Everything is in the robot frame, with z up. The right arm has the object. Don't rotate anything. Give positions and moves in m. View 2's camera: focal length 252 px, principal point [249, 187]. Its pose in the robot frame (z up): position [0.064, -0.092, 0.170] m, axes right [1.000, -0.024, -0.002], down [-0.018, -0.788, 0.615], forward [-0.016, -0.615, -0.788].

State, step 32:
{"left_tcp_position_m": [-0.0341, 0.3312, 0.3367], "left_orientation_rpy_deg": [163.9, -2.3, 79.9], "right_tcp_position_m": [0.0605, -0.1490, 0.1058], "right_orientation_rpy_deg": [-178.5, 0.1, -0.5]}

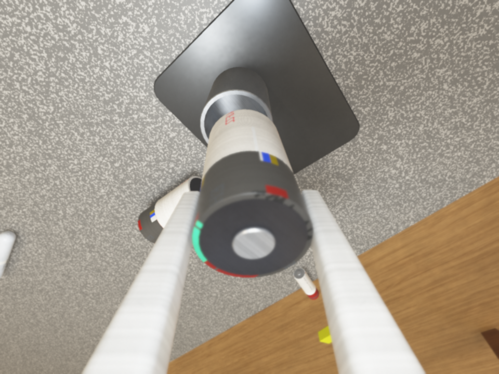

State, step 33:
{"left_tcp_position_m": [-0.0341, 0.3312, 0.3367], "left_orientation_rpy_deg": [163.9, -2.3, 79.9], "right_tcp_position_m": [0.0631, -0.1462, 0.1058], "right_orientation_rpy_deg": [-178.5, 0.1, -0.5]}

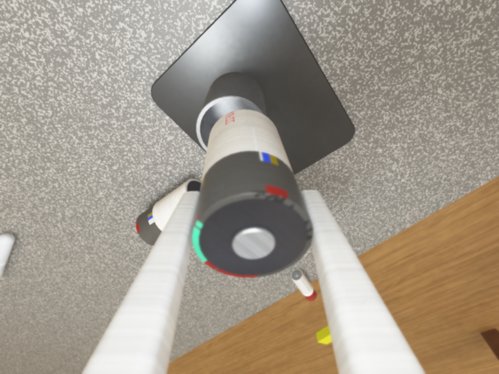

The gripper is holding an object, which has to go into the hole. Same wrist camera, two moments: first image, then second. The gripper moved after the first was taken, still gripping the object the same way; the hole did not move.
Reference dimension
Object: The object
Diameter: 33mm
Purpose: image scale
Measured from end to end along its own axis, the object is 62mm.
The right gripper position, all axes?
[0.0631, -0.1462, 0.1058]
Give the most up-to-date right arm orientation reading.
[-178.5, 0.1, -0.5]
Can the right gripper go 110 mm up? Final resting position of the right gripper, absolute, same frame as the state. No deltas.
[0.0631, -0.1462, 0.2158]
